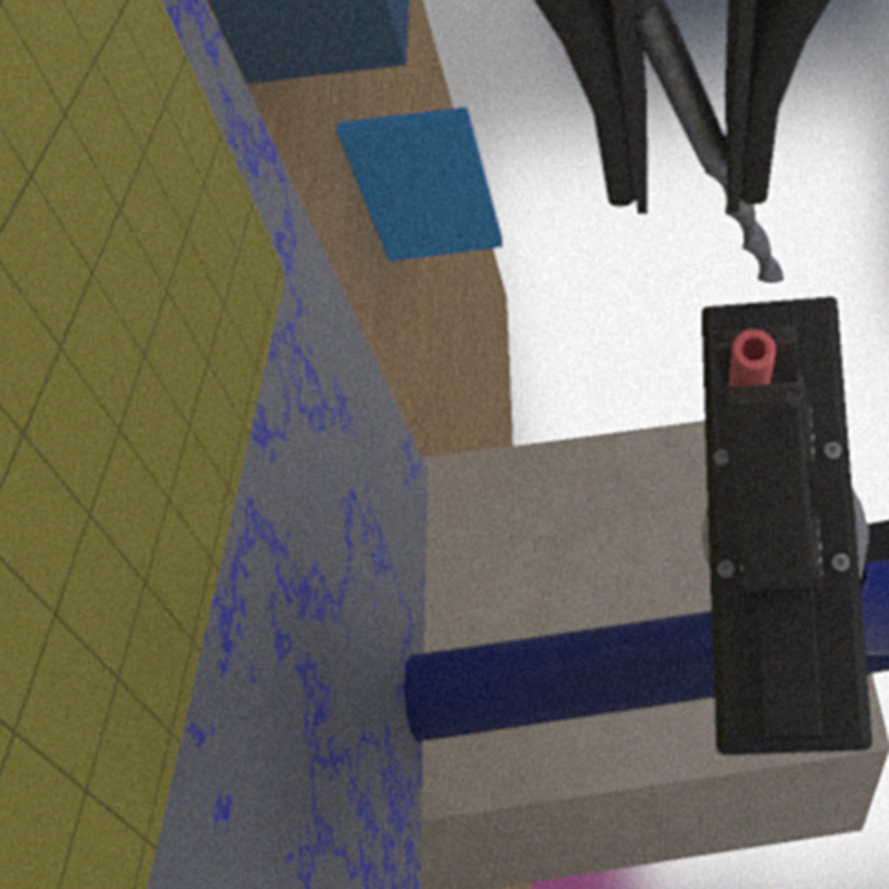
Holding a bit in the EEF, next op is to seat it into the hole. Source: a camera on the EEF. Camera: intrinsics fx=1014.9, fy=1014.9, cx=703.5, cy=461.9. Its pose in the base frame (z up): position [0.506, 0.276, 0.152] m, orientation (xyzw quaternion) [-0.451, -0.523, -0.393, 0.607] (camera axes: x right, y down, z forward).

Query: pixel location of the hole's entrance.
[753, 348]
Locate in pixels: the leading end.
[771, 278]
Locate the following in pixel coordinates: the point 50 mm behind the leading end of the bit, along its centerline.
[674, 67]
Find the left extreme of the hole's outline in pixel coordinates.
[740, 347]
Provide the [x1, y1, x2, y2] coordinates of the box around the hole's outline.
[740, 337, 766, 360]
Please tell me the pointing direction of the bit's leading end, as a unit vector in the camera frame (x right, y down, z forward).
[0.26, 0.25, 0.93]
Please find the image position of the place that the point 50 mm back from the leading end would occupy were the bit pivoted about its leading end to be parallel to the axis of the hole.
[805, 45]
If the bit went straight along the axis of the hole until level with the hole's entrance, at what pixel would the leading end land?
[757, 369]
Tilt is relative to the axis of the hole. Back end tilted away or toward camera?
toward
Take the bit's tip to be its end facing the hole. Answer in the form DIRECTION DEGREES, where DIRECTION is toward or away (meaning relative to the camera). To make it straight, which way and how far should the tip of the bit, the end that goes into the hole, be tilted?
toward 3.6
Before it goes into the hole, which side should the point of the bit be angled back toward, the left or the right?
It should be angled back toward the left.
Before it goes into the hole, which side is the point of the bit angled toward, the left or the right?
It's angled toward the right.
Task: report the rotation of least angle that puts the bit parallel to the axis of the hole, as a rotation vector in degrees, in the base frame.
[-15, 0, 1]
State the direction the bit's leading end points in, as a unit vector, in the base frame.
[0.01, 0.97, 0.26]
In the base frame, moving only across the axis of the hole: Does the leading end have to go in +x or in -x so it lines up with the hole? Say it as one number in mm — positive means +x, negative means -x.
-4.0
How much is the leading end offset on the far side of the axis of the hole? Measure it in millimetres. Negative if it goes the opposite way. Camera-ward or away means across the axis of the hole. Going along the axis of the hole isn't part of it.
-3.8
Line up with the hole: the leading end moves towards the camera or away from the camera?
Away
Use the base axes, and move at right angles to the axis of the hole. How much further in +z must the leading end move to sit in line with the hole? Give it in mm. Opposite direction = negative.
-0.1
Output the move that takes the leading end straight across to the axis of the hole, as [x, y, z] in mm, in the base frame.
[-4.0, 0.0, -0.1]
